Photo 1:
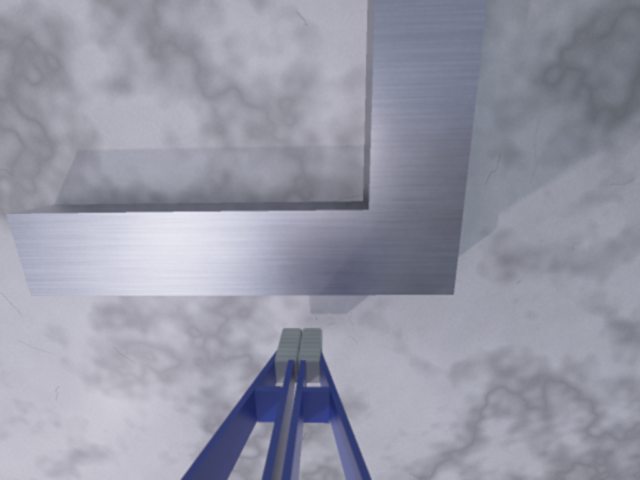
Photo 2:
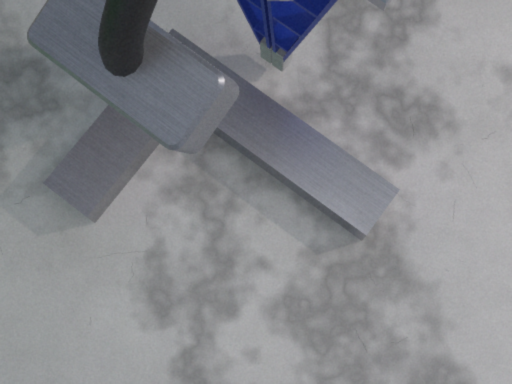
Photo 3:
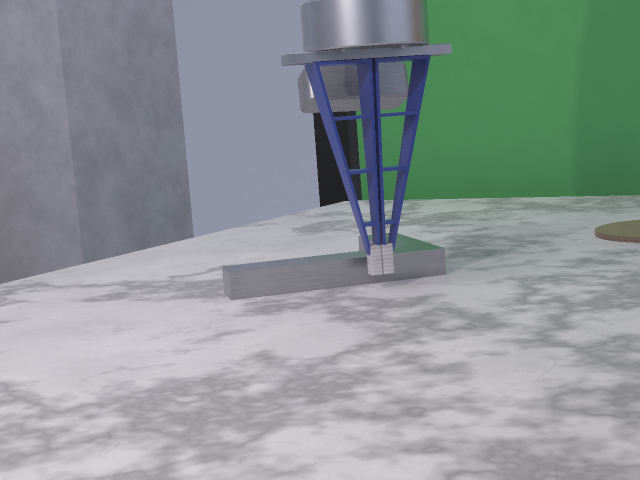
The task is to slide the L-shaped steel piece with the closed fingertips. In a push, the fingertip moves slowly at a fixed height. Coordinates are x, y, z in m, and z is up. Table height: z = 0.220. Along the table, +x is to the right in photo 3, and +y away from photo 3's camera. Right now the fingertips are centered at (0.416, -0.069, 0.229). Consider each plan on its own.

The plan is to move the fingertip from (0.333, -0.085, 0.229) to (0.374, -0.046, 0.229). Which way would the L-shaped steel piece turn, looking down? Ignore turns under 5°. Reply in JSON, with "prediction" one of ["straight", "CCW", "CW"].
{"prediction": "CW"}

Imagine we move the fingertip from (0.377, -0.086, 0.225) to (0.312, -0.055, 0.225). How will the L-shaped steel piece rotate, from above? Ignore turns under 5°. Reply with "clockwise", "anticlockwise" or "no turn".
clockwise

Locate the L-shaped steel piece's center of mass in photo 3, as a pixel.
(355, 263)

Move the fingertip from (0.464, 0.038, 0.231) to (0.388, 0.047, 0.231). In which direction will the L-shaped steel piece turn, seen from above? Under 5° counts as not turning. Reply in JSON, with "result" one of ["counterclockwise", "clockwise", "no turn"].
{"result": "counterclockwise"}

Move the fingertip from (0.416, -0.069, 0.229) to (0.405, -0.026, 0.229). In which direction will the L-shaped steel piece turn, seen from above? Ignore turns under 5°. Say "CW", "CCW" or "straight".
straight

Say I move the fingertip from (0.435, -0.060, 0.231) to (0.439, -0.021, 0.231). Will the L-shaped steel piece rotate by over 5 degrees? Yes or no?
Yes

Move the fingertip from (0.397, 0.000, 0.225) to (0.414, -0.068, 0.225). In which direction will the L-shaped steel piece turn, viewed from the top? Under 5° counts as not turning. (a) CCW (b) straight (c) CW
b

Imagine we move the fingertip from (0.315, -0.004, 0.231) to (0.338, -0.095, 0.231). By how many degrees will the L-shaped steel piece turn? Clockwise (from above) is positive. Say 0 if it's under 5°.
-29

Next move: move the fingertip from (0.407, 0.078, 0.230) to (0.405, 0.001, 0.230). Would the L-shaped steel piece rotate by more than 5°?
No

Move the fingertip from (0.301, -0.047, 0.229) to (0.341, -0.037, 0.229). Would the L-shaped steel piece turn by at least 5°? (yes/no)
no

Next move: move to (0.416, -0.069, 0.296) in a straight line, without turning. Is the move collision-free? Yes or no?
Yes

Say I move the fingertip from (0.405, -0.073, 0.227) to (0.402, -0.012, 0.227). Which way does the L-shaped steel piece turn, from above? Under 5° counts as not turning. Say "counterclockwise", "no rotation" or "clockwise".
no rotation

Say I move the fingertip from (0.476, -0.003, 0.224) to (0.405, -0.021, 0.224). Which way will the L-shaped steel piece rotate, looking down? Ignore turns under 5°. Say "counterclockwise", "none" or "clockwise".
none

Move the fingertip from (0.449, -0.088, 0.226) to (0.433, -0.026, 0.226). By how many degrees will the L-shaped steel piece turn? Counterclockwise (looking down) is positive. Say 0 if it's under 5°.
13

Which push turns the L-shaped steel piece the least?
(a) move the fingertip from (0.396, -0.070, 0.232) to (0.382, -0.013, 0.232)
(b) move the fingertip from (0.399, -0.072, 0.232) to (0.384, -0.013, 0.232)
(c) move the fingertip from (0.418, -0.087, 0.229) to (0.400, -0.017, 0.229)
(c)

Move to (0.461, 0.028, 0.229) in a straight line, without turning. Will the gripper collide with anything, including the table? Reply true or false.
true
